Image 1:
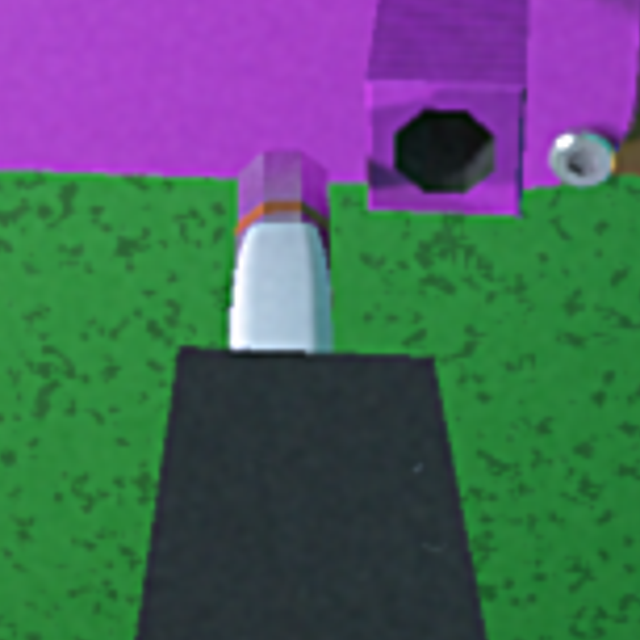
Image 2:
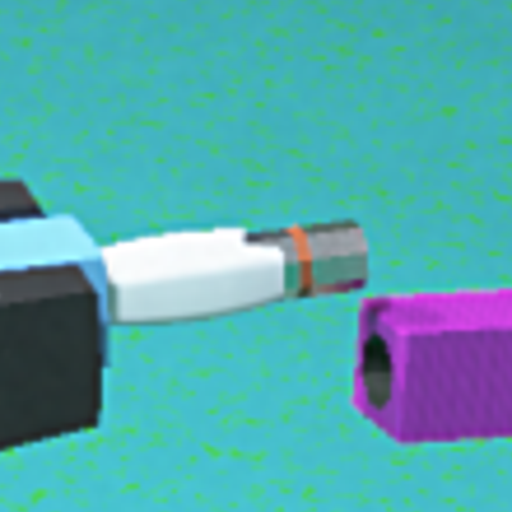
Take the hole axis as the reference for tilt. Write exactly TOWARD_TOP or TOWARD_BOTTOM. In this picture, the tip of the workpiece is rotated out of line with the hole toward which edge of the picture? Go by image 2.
TOWARD_TOP

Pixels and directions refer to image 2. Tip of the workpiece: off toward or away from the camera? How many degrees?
Toward, 7°

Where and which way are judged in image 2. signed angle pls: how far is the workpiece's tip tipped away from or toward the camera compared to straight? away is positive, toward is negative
-7°

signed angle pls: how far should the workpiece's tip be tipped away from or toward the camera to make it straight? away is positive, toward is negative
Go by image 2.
+7°

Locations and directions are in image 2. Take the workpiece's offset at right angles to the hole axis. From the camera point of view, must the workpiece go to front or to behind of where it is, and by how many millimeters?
To behind, 2.1 mm

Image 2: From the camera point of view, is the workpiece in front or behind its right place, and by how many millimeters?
In front, 2.1 mm

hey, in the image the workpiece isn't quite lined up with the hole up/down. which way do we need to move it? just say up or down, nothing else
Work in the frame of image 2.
down

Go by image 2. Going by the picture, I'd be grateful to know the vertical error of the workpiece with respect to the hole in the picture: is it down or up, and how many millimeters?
Up, 11.4 mm
